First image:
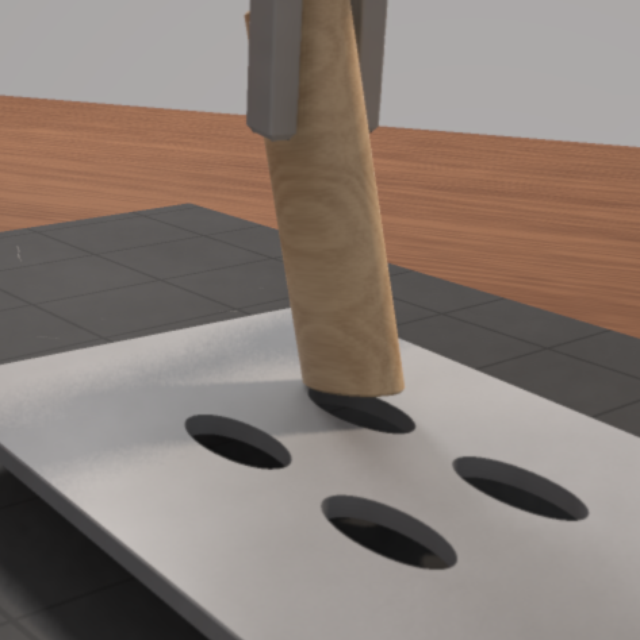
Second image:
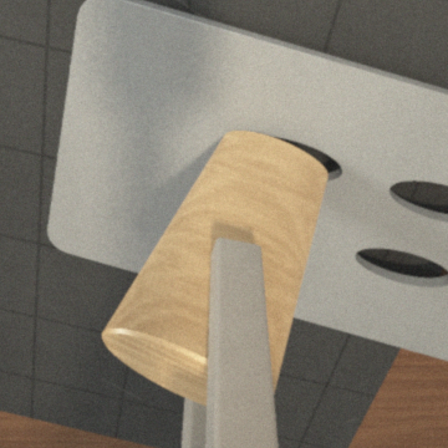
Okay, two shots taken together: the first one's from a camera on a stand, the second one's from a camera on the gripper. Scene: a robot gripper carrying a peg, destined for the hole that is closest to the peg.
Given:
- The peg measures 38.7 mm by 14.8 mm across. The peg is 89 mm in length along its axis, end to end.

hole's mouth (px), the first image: [360, 408]
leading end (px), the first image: [352, 386]
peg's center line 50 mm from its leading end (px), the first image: [320, 178]
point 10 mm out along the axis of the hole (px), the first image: [359, 368]
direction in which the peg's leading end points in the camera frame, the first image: [0.13, 0.97, 0.22]
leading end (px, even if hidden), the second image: [275, 156]
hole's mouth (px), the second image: [289, 158]
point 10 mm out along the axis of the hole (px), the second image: [288, 175]
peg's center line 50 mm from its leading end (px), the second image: [235, 250]
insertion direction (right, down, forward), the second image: [0.12, -0.46, 0.88]
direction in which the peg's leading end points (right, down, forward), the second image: [0.30, -0.43, 0.85]
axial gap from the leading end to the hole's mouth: 3.6 mm
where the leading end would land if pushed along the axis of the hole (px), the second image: [275, 150]
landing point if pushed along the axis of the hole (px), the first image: [352, 400]
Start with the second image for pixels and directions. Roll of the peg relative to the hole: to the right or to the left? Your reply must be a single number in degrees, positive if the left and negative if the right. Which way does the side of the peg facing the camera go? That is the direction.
0
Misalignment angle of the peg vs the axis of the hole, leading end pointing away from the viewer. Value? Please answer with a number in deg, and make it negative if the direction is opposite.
1
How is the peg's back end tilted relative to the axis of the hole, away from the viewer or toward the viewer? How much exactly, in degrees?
toward, 1°
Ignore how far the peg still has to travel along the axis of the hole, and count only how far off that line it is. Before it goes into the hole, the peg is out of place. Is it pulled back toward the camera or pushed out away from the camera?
Pulled back
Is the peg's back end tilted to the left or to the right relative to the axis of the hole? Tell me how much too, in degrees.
left, 11°
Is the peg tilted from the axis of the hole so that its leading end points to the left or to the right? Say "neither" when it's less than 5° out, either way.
right
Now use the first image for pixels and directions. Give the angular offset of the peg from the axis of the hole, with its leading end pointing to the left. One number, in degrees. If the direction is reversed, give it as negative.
-7
